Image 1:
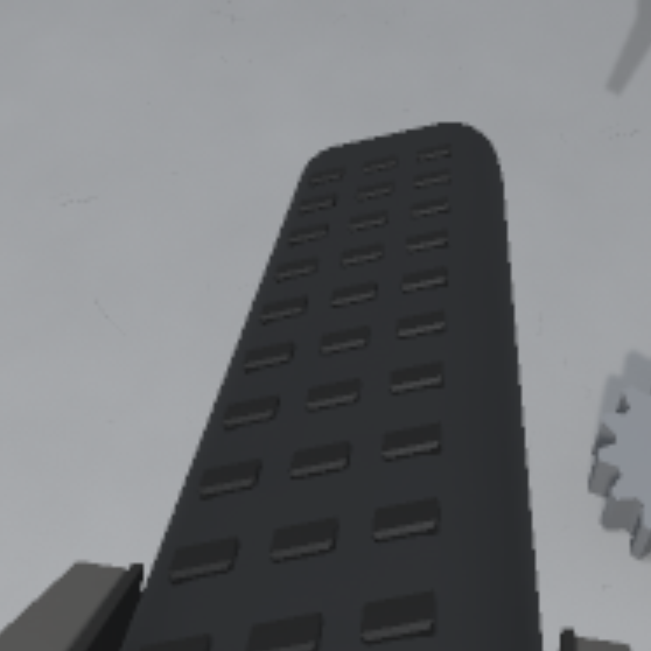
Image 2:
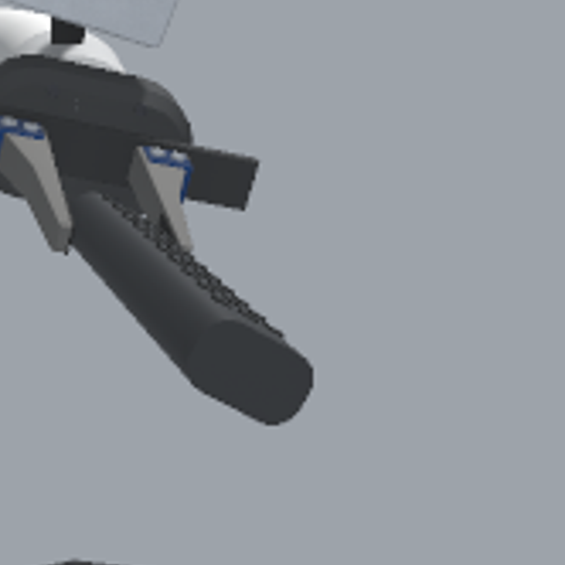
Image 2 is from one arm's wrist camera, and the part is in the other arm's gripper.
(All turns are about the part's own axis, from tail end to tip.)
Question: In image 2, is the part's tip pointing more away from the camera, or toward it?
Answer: toward
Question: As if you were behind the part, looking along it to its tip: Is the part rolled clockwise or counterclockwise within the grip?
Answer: counterclockwise
